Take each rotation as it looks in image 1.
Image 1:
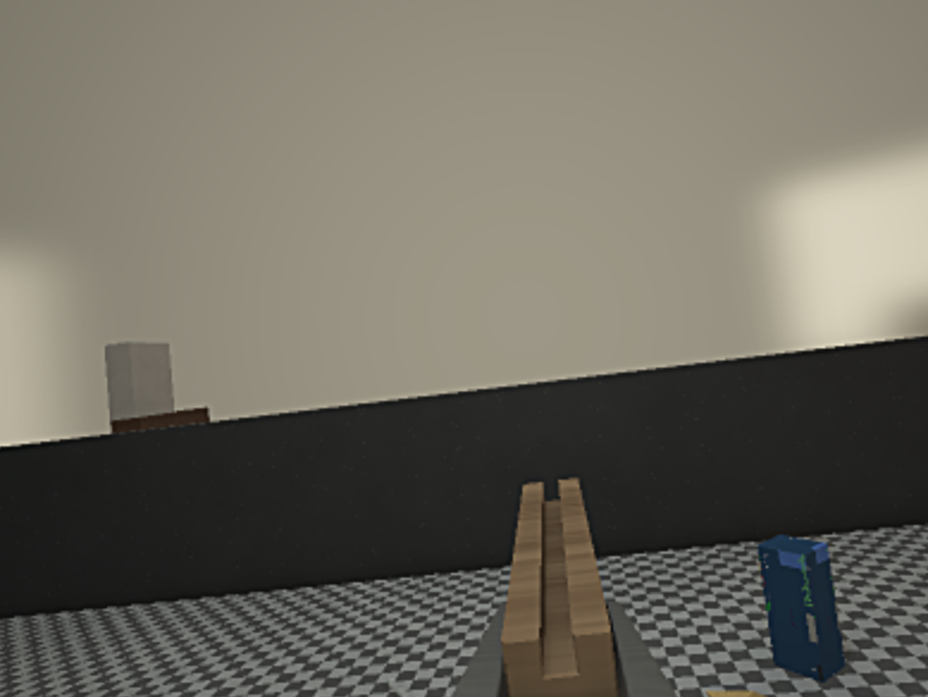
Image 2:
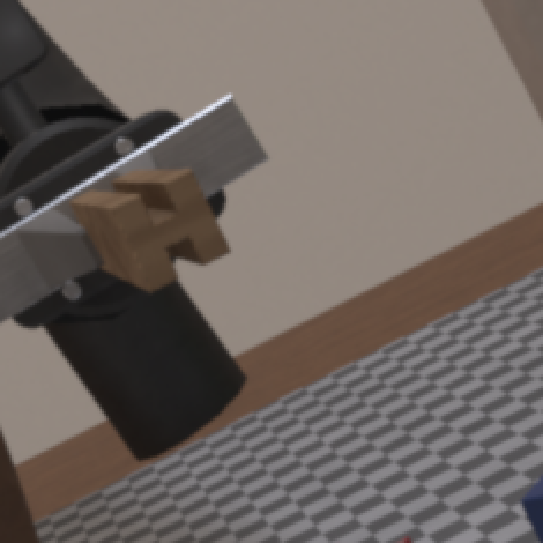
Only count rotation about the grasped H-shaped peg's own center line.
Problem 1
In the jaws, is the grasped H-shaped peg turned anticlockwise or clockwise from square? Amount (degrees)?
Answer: 5° anticlockwise
